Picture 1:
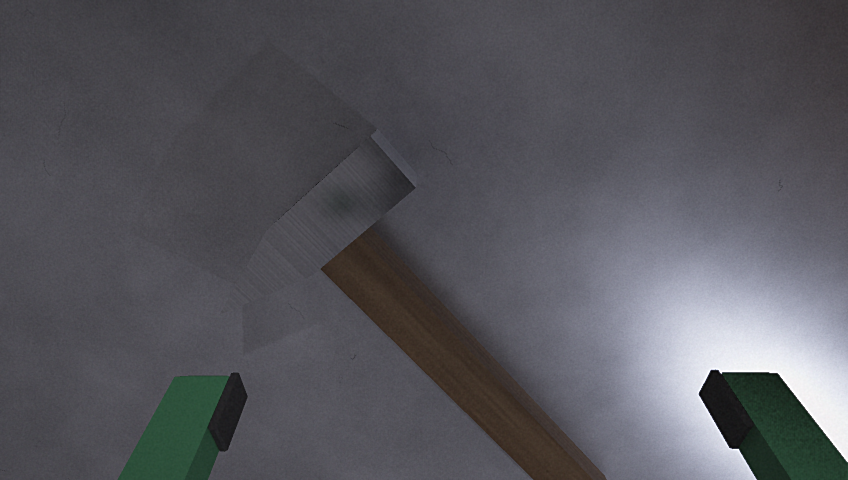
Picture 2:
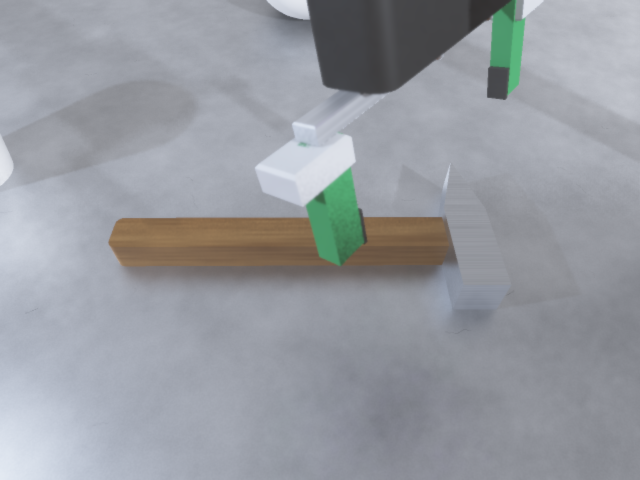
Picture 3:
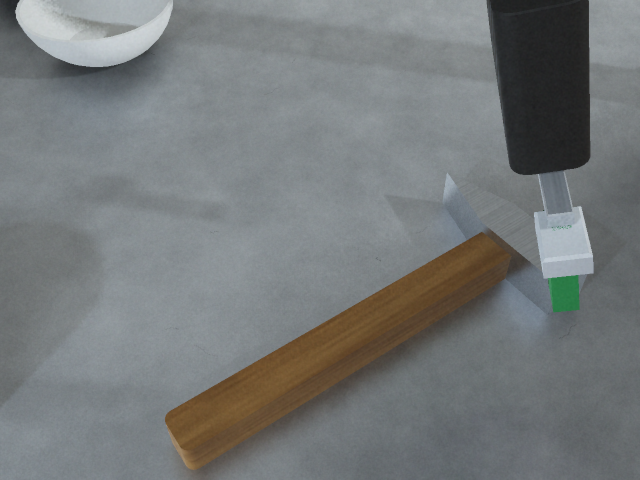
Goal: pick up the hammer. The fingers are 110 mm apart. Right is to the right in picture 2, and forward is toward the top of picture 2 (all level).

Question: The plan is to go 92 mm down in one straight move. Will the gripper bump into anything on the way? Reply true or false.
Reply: true
